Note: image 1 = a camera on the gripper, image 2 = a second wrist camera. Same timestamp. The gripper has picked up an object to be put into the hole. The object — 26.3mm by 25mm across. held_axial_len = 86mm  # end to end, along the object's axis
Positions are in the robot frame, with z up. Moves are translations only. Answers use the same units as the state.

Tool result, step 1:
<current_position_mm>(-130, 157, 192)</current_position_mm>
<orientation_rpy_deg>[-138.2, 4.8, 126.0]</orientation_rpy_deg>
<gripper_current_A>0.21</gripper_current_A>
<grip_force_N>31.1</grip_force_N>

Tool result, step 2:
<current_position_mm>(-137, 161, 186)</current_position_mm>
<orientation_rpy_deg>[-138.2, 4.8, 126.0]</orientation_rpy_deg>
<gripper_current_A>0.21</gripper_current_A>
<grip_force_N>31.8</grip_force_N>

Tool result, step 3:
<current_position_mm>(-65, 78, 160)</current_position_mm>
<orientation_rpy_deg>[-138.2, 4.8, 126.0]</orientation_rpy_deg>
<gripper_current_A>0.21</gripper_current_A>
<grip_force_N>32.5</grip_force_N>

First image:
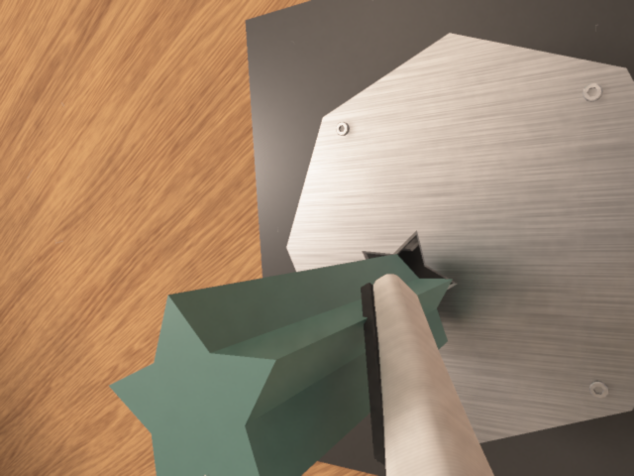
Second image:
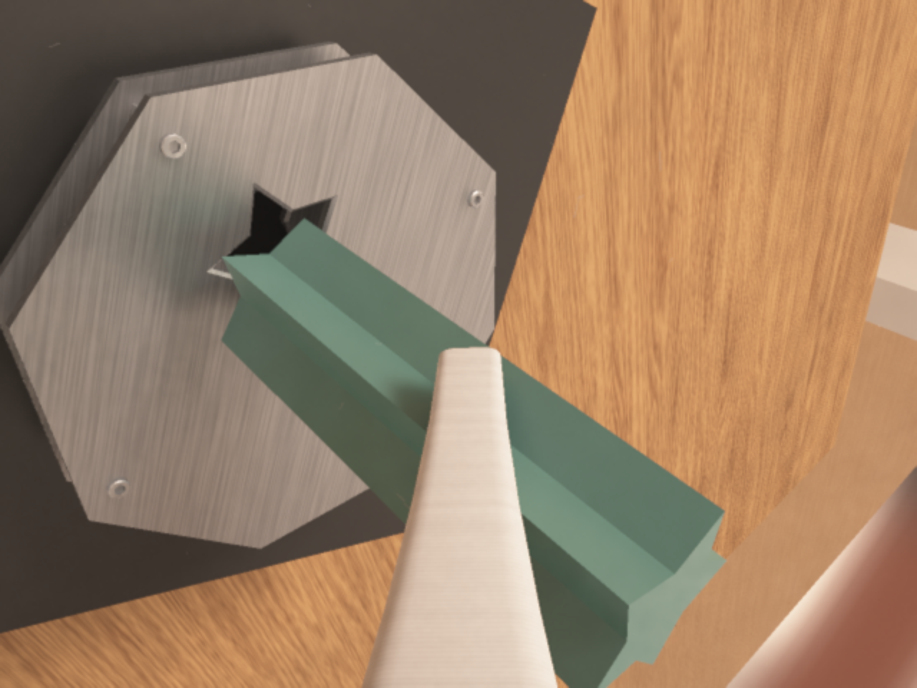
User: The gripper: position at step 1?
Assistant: (-130, 157, 192)

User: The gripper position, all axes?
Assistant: (-65, 78, 160)
